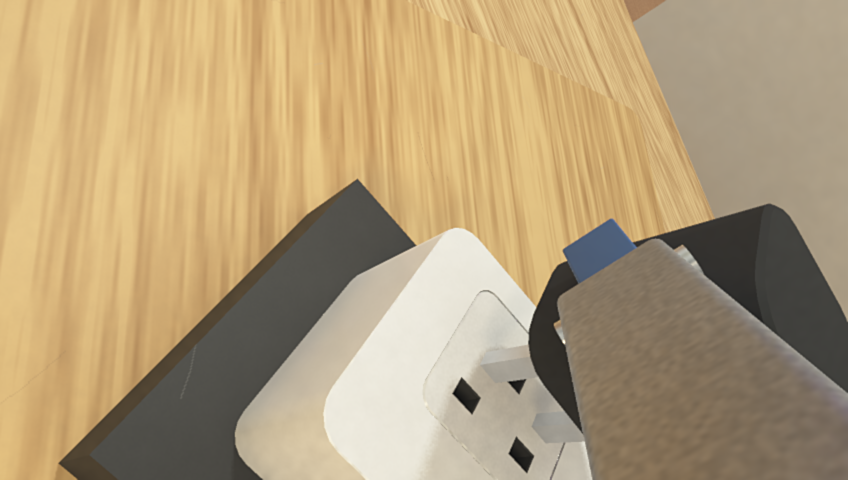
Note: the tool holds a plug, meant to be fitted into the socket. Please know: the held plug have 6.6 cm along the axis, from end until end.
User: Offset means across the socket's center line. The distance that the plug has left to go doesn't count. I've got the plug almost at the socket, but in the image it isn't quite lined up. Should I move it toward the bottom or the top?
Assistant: bottom

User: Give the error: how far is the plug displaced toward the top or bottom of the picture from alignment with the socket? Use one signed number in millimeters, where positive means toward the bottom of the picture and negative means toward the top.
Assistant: -5.6 mm

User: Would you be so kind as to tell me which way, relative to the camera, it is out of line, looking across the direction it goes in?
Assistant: Away from the camera

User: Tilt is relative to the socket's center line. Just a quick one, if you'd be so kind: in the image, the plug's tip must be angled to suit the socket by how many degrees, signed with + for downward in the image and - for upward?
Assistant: +3°

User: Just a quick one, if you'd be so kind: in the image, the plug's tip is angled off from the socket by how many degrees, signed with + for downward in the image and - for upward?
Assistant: -3°

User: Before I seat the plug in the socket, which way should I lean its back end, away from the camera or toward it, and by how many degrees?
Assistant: Toward the camera, by 4 degrees.
